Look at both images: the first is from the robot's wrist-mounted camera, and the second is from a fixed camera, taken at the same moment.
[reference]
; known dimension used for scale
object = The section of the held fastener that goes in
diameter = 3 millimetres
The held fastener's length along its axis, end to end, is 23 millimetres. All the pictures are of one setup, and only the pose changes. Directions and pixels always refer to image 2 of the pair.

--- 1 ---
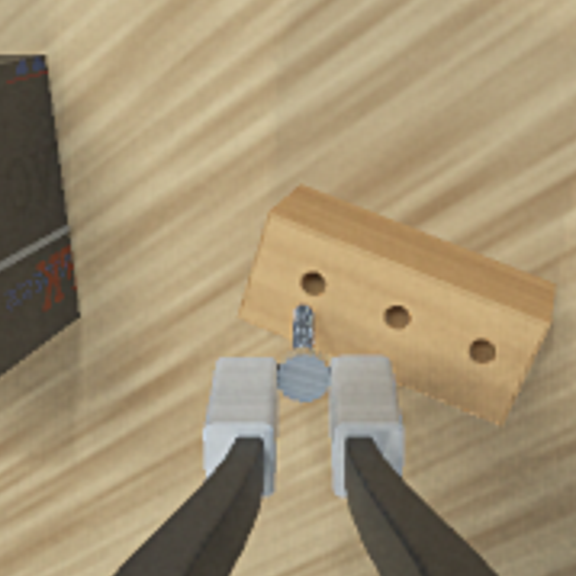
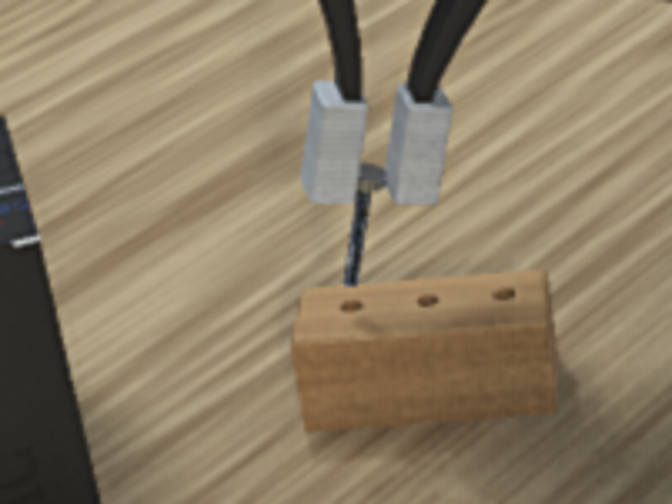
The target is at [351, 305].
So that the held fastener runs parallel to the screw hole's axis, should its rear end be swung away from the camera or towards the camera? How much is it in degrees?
towards, 0.8 degrees
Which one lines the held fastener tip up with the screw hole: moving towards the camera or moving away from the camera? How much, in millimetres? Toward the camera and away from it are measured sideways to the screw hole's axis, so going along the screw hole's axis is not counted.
away, 2.5 mm
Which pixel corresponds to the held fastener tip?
[350, 283]
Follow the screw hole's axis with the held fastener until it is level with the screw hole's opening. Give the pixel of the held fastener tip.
[355, 312]

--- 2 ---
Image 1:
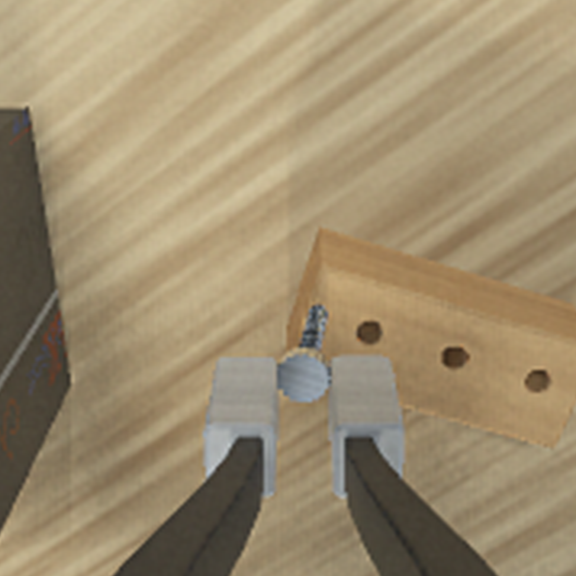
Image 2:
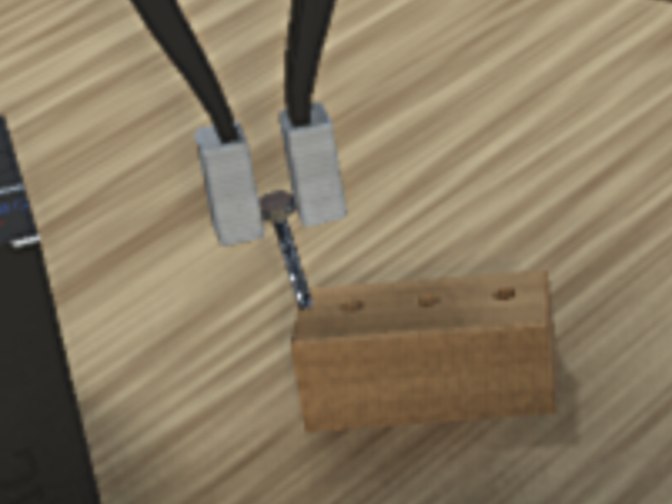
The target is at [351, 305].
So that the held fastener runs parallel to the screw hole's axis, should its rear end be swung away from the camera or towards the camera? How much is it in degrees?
away, 0.8 degrees
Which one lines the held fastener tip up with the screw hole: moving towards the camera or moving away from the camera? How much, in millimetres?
towards, 2.5 mm
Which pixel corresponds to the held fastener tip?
[305, 305]
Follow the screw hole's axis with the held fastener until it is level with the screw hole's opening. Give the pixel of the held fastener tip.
[306, 306]

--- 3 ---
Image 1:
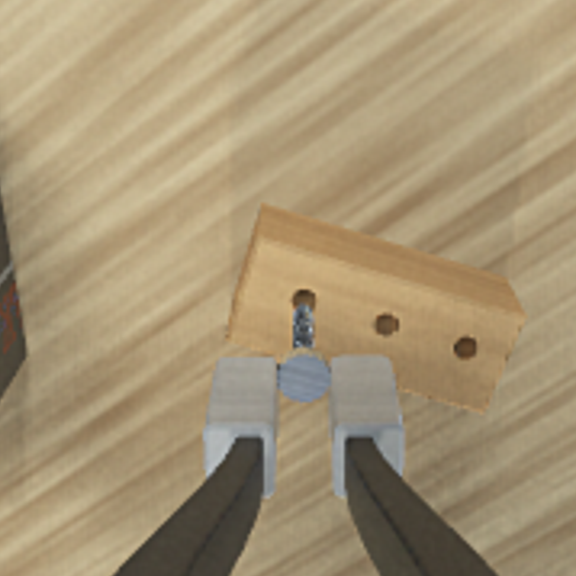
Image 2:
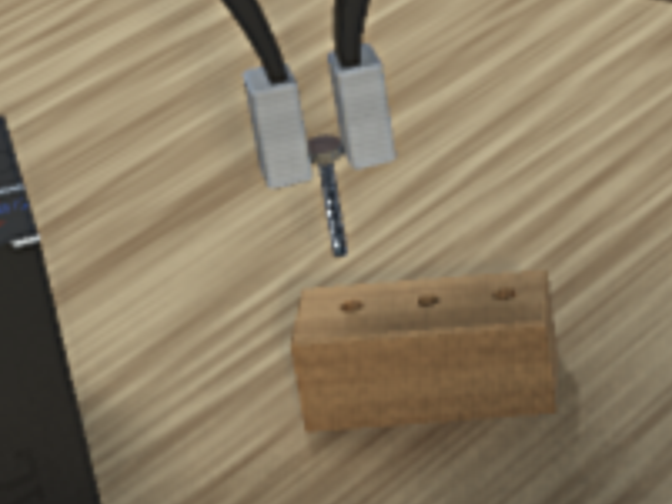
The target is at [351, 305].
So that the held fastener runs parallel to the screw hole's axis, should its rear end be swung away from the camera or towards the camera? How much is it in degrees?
0.0 degrees
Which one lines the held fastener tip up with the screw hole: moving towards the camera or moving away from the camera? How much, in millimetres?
towards, 2.1 mm
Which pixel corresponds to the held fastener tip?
[340, 254]
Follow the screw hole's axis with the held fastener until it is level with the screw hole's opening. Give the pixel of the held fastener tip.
[348, 300]

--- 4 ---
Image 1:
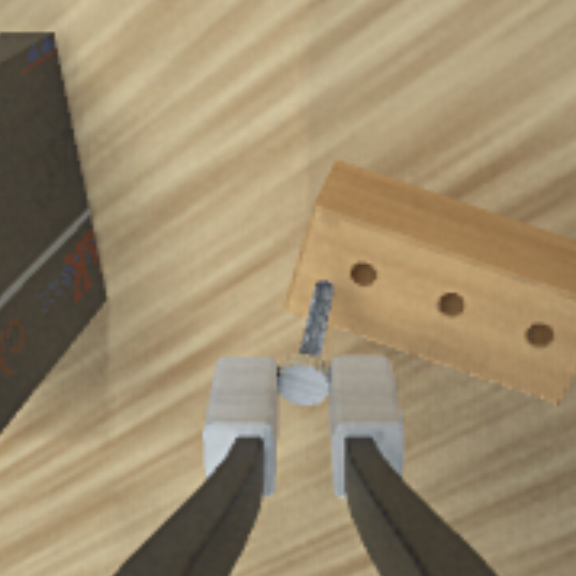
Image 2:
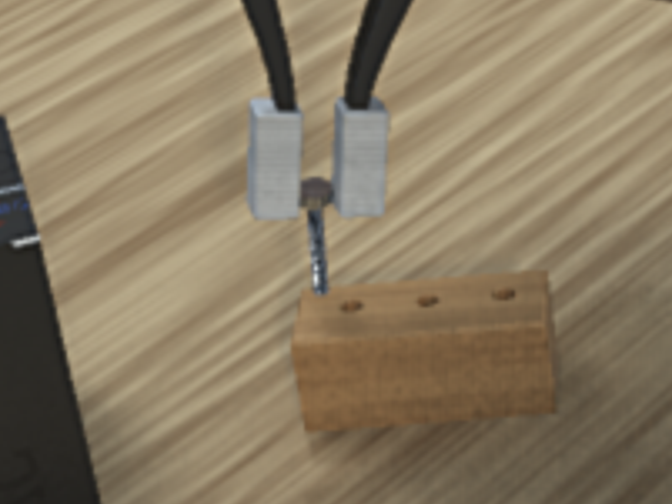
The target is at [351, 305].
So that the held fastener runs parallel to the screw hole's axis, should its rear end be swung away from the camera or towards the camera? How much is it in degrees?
away, 6.0 degrees
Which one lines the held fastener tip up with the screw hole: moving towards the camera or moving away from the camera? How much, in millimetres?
away, 0.7 mm
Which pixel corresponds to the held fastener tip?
[321, 291]
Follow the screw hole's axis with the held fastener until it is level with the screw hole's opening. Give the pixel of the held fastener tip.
[324, 312]
